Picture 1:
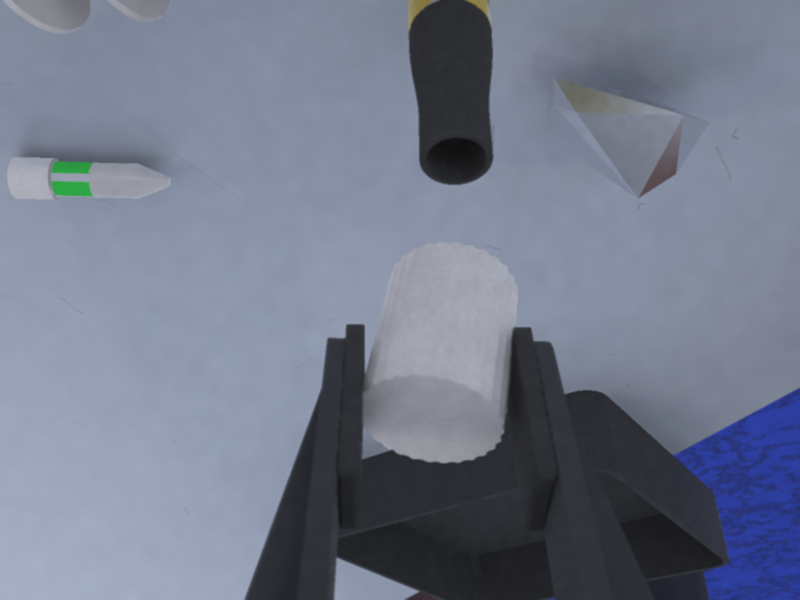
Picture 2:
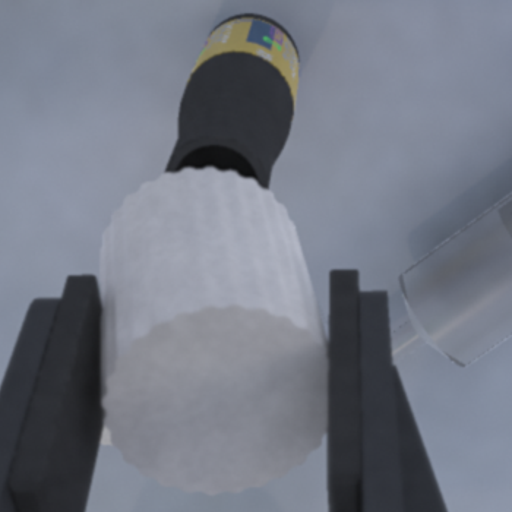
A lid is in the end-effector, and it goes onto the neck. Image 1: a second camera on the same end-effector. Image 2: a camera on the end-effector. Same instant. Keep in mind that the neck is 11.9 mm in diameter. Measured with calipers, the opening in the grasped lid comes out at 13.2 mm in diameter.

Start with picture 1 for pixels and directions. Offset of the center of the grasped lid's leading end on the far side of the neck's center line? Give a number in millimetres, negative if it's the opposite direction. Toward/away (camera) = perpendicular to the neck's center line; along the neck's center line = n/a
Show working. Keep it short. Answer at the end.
Picture 1: leading end at (453, 289), neck at (456, 160)
Picture 2: leading end at (201, 256), neck at (215, 186)
Let g be the gap along the axis, d the offset away from picture 1's camera, and s the offset to the right in picture 1
s ≈ -1.3 mm
In picture 1 it looks 18.4 mm out along the axis: 0.7 g + 0.71 d = 18.4
In picture 2 it looks 6.8 mm out along the axis: 0.35 g - 0.84 d + 0.4 s = 6.8
Solving: g = 24.7 mm, d = 1.6 mm
Answer: 1.6
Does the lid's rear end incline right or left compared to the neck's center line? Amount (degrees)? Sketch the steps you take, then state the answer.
Leading end at (453, 289)
20 mm back along its center line: (433, 400)
If it were straight, that would be at (458, 412)
The difference has a component of 23.9 px left
At about 7.73 px/mm, that's 23.9 / 7.73 = 3.1 mm
Its rear end leans asin(3.1 / 20) = 9° that way, so its leading end points right
Answer: 9 deg left
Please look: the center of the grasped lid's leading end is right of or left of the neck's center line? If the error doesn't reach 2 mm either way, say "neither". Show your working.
Leading end at (453, 289), neck at (456, 160)
Gap along the axis ≈ 24.6 mm
Pushed straight on, it lands at (448, 168)
Its miss has a component of 8.1 px left
Scale that way ≈ 6.21 px/mm
Offset = 8.1 / 6.21 = 1.3 mm
Answer: neither
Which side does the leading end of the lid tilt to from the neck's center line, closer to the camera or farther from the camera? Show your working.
If it were straight, the lid would be seen about 54° from end-on
It's seen about 46° from end-on
Its rear end leans 54 - 46 = 8° closer to the camera, so its leading end points farther from the camera
Answer: Farther
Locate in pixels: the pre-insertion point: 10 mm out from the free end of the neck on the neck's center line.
(458, 206)
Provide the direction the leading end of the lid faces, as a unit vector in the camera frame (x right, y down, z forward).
[0.18, -0.72, 0.67]
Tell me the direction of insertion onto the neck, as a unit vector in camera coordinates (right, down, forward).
[0.01, -0.81, 0.58]
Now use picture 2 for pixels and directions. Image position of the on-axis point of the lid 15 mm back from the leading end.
(214, 345)
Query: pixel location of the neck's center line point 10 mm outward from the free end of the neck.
(206, 218)
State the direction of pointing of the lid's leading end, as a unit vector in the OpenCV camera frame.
[-0.19, -0.56, 0.81]
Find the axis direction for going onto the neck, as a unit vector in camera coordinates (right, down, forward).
[-0.02, -0.46, 0.89]
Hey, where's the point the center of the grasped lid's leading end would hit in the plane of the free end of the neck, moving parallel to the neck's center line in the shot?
(224, 170)
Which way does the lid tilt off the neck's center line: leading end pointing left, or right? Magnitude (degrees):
12 deg left
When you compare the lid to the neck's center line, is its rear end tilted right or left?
Right
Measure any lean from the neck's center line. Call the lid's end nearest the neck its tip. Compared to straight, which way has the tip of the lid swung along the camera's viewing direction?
Toward the camera
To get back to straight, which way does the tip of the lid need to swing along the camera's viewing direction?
Away from the camera
